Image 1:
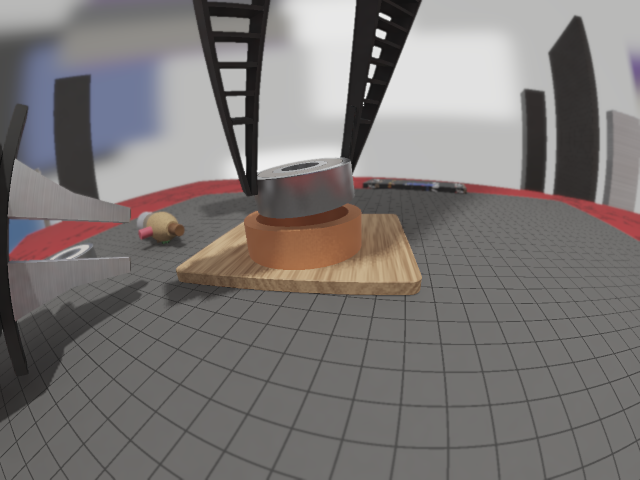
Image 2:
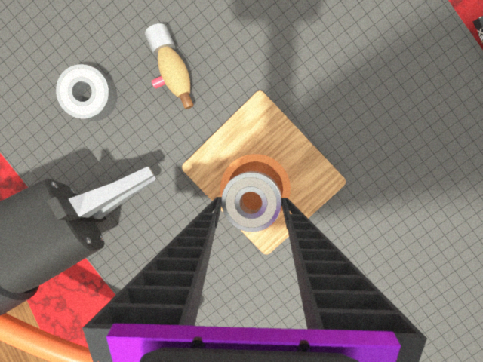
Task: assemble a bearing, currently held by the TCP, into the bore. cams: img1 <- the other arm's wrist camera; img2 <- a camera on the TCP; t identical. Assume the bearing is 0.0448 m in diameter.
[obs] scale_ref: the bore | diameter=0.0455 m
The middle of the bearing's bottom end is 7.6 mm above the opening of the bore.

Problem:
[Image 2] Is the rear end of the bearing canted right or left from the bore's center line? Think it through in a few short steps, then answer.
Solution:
Leading end at [253, 199]
10 mm back along its center line: [251, 201]
If it were straight, that would be at [253, 201]
The difference has a component of 1.6 px left
At about 1.32 px/mm, that's 1.6 / 1.32 = 1.2 mm
Its rear end leans asin(1.2 / 10) = 7° that way, so its leading end points right
So: Left

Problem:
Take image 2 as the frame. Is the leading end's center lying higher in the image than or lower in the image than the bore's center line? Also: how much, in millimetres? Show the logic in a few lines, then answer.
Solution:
Leading end at [253, 199], bore at [255, 189]
Gap along the axis ≈ 7.6 mm
Pushed straight in, it lands at [253, 197]
Its miss has a component of 8.6 px down in the image
Scale that way ≈ 1.21 px/mm
Offset = 8.6 / 1.21 = 7.1 mm
So: Lower, 7.1 mm
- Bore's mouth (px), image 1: [302, 212]
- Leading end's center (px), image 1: [305, 199]
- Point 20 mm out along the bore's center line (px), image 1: [298, 172]
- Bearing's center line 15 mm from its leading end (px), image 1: [300, 167]
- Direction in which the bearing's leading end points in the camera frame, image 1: [0.15, 0.89, 0.42]
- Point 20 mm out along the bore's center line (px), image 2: [255, 192]
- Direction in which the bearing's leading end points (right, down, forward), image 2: [0.15, -0.10, 0.98]
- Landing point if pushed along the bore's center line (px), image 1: [307, 216]

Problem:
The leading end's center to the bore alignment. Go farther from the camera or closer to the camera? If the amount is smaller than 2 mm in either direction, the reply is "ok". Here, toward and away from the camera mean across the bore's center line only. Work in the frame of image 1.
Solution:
Farther

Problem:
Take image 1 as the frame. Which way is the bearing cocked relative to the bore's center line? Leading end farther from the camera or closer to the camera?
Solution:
Farther

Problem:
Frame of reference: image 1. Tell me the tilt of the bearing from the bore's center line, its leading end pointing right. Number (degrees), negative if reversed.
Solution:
5

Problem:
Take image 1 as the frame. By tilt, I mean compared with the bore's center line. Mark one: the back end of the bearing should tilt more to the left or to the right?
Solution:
right
